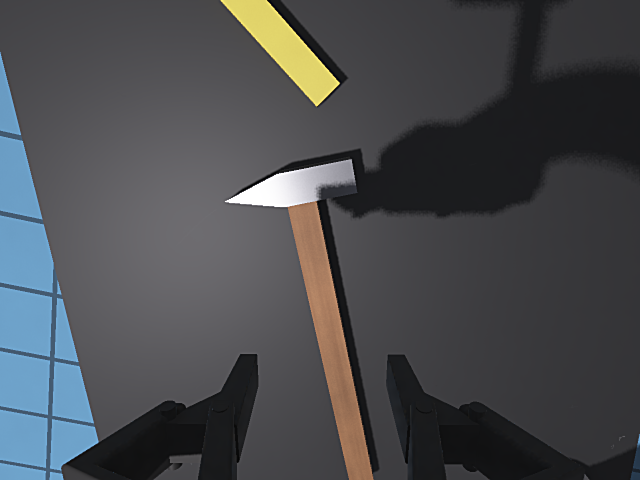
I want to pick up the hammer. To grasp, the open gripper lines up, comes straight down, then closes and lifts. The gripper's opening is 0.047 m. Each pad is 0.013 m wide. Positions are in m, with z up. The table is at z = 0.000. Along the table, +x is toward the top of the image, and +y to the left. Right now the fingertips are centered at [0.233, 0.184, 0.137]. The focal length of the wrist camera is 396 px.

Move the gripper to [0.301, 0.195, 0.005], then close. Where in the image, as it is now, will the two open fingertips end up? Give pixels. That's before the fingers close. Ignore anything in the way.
[268, 154] and [341, 154]

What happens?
A finger hits the hammer on the way in.
